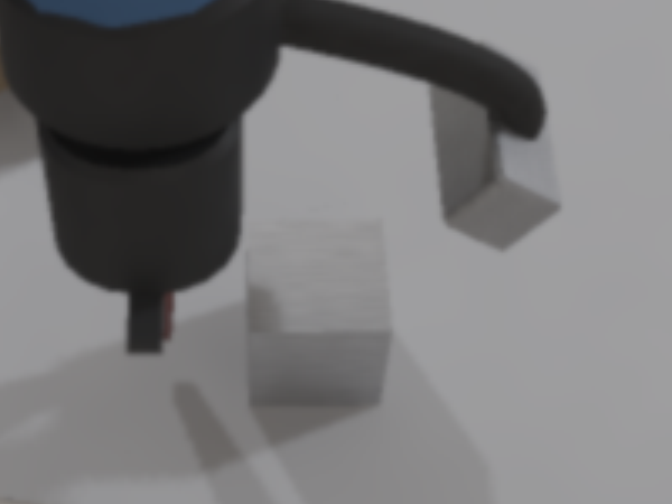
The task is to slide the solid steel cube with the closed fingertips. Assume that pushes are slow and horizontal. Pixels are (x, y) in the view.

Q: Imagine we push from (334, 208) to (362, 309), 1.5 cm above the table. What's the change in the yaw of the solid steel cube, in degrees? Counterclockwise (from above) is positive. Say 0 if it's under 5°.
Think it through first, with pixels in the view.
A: In the view, it goes mostly down.
The center of mass is at (314, 314). Projected to the push's height, it's at (313, 324).
The push's line passes right of the center of mass.
Pushing down, right of the center of mass, turns it clockwise.
Answer: -29
